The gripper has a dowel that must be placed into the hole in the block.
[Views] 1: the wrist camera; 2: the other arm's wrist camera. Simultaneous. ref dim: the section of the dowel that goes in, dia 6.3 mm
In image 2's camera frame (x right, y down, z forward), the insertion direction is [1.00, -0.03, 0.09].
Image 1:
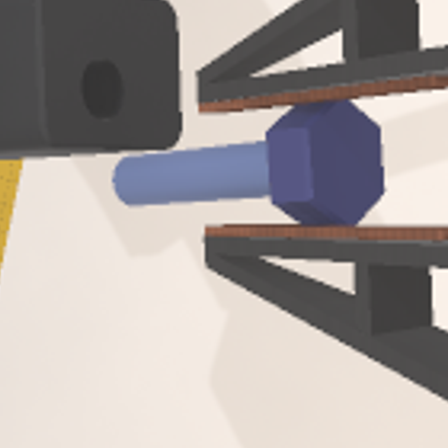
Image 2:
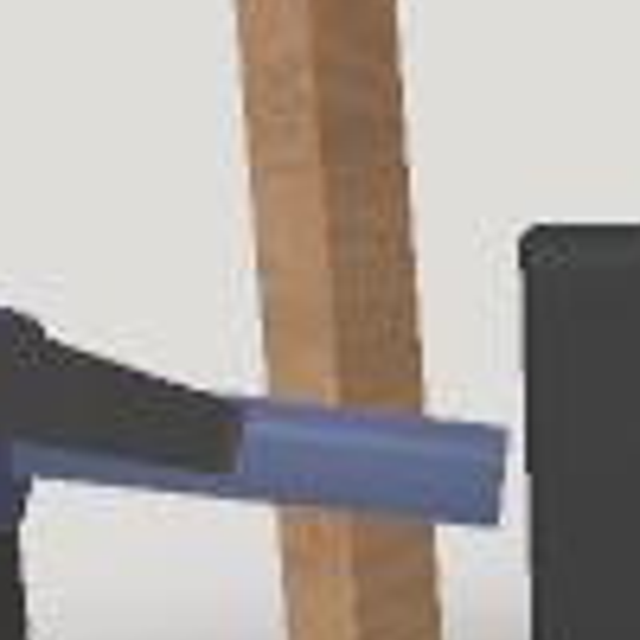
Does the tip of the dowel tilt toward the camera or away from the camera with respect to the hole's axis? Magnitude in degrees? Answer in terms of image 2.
2 degrees away
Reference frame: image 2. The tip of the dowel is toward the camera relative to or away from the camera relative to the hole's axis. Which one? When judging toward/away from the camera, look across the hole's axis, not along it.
Away
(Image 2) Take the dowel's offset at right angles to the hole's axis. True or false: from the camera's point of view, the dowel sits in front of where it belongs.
False
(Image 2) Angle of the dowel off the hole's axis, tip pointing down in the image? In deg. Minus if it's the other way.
8
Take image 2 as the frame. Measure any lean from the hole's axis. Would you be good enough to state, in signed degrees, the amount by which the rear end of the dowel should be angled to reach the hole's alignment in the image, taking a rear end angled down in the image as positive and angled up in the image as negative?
+8°
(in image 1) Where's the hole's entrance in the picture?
[103, 89]
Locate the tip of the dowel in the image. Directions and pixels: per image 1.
[132, 181]
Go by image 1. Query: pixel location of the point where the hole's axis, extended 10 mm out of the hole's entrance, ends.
[166, 82]
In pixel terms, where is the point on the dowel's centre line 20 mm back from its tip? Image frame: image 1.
[249, 170]
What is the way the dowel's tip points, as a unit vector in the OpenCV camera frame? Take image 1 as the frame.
[-0.71, 0.05, 0.70]
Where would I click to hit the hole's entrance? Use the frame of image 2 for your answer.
[532, 435]
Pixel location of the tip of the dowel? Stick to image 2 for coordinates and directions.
[503, 478]
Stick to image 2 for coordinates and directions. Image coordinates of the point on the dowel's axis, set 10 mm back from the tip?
[336, 459]
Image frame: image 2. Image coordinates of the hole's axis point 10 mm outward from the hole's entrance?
[350, 440]
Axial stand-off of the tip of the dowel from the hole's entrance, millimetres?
2.1 mm
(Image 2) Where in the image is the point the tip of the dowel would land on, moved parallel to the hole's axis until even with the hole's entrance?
[539, 477]
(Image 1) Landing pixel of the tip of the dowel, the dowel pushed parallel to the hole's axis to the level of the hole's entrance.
[119, 181]
